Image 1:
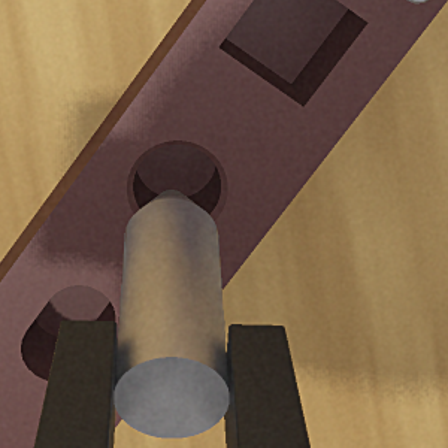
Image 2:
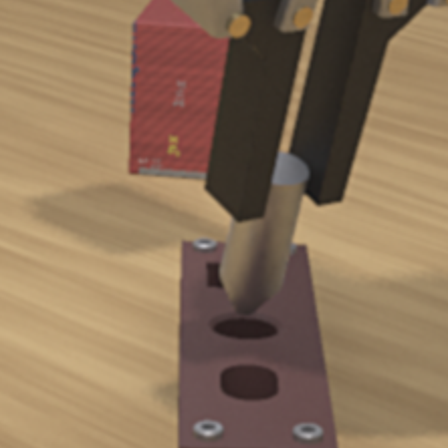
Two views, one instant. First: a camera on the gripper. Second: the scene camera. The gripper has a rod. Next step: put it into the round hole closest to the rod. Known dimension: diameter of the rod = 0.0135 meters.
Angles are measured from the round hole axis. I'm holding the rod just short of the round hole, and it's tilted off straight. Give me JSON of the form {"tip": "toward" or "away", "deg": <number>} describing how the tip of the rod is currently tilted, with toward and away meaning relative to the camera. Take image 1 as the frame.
{"tip": "toward", "deg": 16}
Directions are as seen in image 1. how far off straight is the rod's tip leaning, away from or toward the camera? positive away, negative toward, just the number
-16°
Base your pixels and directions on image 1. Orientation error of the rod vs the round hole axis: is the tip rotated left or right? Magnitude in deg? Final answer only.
1 degree right
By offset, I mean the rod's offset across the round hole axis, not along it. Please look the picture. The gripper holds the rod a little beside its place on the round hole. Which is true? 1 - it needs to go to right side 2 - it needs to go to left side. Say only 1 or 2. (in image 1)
1
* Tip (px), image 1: (171, 201)
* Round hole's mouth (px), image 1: (177, 189)
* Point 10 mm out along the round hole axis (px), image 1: (178, 215)
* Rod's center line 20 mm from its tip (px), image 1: (171, 298)
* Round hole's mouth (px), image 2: (245, 325)
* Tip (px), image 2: (243, 309)
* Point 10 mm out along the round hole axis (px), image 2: (247, 281)
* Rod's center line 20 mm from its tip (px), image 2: (261, 230)
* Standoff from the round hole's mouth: 4 mm
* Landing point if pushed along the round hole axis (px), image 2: (243, 326)
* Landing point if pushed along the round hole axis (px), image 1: (171, 191)
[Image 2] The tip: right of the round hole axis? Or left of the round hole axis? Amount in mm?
1 mm left
